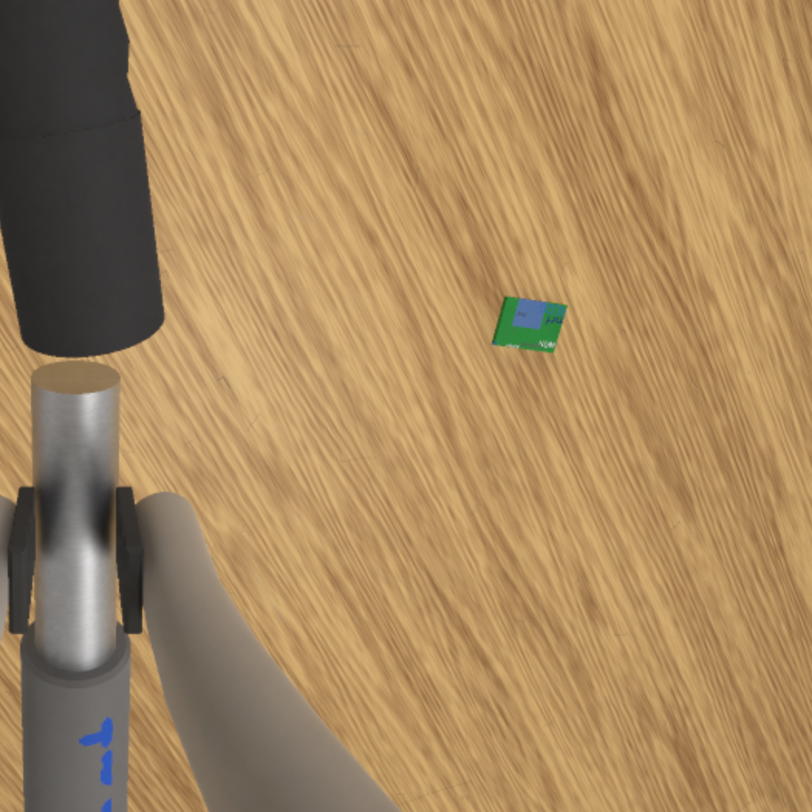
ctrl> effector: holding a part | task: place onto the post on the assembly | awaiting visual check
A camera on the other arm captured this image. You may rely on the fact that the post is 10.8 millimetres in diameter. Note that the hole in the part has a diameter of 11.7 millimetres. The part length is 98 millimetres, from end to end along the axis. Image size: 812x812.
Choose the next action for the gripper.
Tilt the part's back end 8.5 degrees right and 5.2 degrees to the far side, pivoting on its leading end. Shift the part 2.0 mm left and 3.6 mm to the far side. Then guide it straight on.
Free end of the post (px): (75, 376)
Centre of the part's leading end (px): (92, 326)
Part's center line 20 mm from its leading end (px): (65, 150)
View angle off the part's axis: 67.1 degrees
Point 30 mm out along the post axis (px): (75, 121)
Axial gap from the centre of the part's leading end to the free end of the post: 7.5 mm
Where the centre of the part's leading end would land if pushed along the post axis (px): (92, 388)
